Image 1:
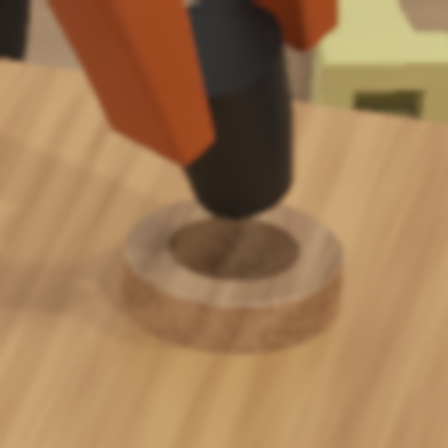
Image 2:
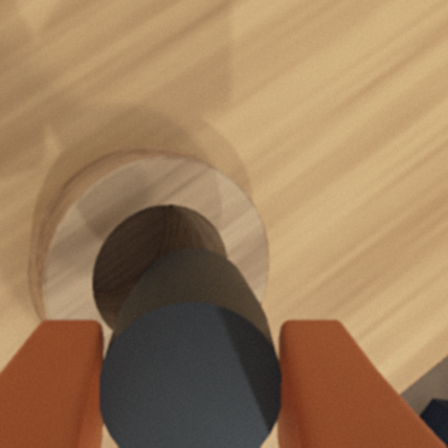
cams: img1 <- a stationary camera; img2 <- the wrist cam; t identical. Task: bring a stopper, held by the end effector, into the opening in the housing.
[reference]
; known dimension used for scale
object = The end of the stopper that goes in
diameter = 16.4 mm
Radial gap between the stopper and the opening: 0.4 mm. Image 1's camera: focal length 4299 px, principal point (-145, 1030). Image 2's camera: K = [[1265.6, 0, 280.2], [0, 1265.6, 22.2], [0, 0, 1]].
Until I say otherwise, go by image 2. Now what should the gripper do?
Swing the stopper's tail end 21° to the right, pivoting on its leading end. Move the stopper 0.7 mm toward the top of the picture. Then slide it straight in.
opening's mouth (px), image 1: (233, 248)
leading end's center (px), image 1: (243, 182)
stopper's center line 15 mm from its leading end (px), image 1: (224, 97)
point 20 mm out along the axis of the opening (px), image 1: (244, 107)
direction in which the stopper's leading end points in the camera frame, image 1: [0.23, 0.55, 0.80]
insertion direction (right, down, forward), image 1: [-0.01, 0.77, 0.64]
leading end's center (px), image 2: (192, 304)
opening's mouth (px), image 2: (161, 275)
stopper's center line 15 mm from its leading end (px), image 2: (191, 355)
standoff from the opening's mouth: 9.7 mm
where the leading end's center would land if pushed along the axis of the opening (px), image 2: (163, 280)
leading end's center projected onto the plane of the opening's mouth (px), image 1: (238, 249)
